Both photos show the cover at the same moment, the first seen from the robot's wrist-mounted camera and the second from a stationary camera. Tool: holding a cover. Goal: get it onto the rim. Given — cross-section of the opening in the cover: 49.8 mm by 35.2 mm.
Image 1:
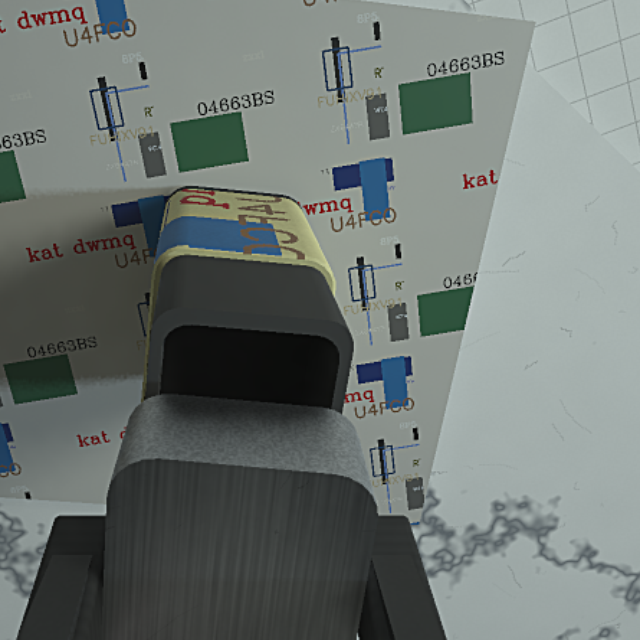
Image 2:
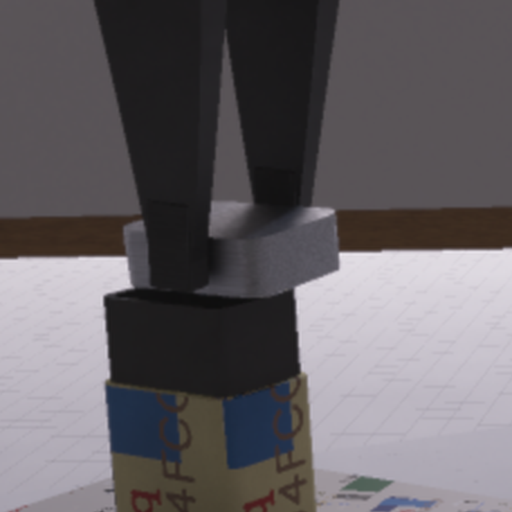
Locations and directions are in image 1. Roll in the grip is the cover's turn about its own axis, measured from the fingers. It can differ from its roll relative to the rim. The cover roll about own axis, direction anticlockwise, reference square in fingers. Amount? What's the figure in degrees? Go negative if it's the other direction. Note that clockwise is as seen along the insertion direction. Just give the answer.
-5
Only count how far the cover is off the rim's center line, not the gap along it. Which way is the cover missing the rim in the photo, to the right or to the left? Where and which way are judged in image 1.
It's missing it to the left.
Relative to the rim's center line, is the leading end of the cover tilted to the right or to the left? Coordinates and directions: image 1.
Right
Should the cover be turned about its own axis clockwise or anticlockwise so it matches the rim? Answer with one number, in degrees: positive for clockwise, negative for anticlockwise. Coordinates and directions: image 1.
2
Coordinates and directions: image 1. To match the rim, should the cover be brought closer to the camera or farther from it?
Closer
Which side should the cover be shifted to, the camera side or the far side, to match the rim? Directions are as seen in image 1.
The camera side, 14.4 mm.
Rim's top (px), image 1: [239, 441]
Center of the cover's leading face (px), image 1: [232, 533]
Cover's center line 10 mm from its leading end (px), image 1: [231, 581]
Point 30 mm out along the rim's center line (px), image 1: [251, 583]
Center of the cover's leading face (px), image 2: [235, 276]
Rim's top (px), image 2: [198, 292]
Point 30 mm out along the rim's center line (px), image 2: [190, 187]
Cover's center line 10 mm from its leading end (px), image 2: [231, 241]
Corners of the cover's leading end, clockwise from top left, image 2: [119, 286], [210, 254], [351, 266], [261, 300]
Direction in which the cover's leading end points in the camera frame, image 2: [0.08, 0.96, 0.27]
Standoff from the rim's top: 5.6 mm
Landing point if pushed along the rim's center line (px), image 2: [236, 295]
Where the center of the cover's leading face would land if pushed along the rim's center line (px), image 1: [231, 510]
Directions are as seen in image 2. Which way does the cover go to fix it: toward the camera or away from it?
Away from the camera, 10.1 mm.
